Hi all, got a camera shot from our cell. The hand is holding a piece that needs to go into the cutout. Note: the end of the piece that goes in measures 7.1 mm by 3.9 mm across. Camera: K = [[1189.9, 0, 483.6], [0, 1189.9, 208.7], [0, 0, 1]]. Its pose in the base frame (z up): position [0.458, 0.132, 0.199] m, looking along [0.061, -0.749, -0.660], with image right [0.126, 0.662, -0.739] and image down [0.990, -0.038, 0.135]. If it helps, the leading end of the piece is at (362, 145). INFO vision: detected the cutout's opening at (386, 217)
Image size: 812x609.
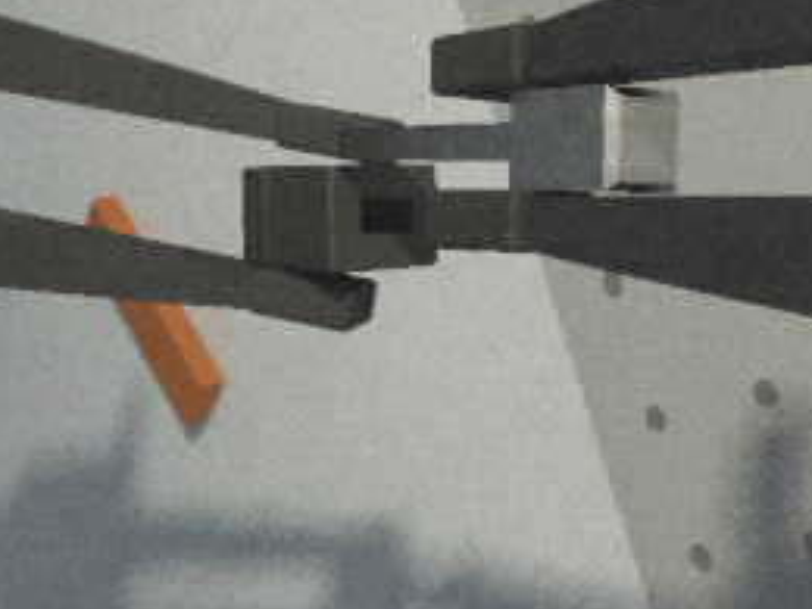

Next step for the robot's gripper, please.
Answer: Turn the piece 2.4 deg counterclockwise, as seen from its rear end. Move the piece 9 mm down in the image and 5 mm away from the camera. Then guide it straight in.

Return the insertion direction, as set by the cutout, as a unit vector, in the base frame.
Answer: [-0.05, -1.00, -0.05]

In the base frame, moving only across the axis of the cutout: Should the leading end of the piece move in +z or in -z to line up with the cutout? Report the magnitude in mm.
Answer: 4 mm -z

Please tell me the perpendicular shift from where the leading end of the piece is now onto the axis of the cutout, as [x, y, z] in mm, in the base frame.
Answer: [9.7, -0.3, -3.8]

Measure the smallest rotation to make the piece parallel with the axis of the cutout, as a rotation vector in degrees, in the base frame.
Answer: [0, 0, 1]

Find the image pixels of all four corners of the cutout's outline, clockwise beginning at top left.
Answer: (359, 199), (411, 197), (412, 234), (360, 237)

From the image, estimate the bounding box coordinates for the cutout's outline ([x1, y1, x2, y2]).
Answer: [359, 197, 412, 237]

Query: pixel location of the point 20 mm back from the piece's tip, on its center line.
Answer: (460, 143)

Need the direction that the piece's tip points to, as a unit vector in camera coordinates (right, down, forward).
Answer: [-0.63, -0.03, 0.78]

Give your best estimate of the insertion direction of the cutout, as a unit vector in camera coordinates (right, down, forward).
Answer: [-0.63, -0.02, 0.78]

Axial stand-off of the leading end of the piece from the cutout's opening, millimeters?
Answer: 2 mm

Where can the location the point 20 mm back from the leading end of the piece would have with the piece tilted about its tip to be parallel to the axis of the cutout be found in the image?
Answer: (460, 140)

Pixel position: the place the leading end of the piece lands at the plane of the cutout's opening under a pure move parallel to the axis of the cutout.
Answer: (354, 145)

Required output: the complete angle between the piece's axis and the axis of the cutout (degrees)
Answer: 0.9
